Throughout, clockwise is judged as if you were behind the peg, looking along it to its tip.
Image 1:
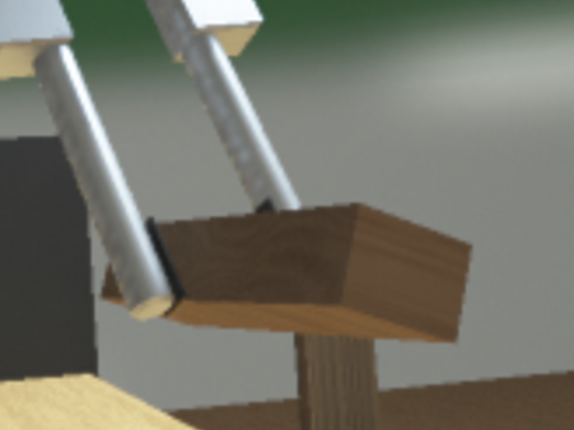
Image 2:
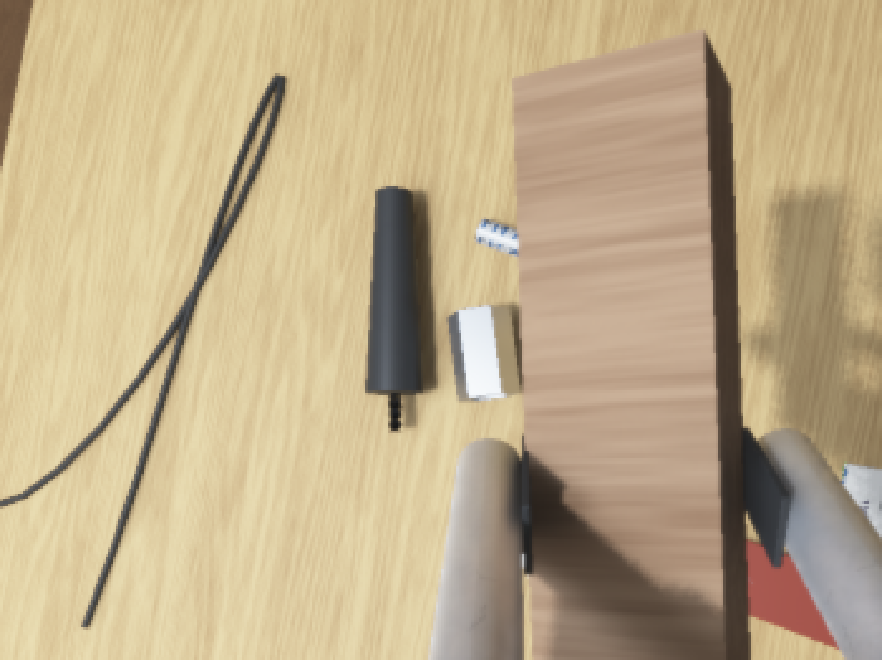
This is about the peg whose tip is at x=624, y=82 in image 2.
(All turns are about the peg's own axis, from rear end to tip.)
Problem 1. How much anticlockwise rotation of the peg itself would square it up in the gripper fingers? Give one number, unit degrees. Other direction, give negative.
-25
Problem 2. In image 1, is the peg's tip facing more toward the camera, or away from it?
Toward
